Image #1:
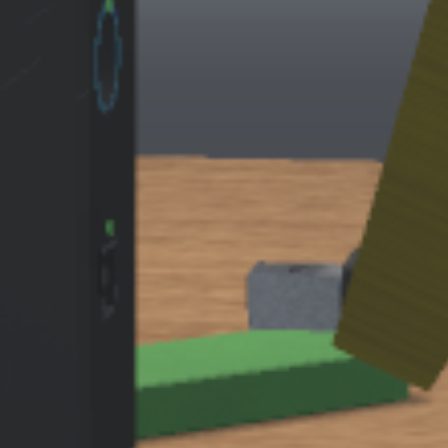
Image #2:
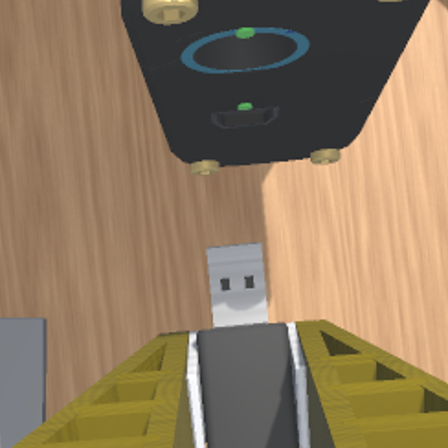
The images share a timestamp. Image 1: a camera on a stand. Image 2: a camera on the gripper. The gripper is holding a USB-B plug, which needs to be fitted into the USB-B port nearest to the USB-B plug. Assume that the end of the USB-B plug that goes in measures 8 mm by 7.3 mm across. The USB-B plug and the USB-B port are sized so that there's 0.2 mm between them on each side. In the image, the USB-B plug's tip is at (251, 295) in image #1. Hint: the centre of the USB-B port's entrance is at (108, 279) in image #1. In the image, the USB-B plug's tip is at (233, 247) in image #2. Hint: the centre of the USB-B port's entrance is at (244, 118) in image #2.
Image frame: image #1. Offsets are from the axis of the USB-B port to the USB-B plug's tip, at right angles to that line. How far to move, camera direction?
3.0 mm away from the camera.
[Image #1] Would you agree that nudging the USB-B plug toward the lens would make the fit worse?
Yes
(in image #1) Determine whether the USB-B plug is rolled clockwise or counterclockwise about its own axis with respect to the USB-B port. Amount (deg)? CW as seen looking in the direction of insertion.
0 degrees
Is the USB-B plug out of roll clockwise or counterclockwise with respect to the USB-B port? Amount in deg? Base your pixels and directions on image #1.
0 degrees
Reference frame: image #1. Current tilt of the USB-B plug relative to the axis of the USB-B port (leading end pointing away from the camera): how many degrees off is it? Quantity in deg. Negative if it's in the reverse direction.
0
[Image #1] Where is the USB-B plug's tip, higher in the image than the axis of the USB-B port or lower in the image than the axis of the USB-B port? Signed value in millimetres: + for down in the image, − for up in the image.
1.4
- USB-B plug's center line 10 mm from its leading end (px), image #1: (331, 298)
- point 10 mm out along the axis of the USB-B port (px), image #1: (186, 282)
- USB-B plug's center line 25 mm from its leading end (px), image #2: (249, 413)
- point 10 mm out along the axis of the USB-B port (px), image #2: (250, 184)
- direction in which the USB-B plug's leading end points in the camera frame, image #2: [-0.09, -1.00, 0.01]
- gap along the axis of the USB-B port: 18.9 mm
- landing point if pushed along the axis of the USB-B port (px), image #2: (223, 121)
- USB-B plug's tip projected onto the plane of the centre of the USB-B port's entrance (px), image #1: (103, 290)
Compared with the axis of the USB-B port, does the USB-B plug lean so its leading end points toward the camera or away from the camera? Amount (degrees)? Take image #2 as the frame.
0 degrees
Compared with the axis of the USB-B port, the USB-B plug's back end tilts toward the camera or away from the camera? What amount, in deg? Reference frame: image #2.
0 degrees
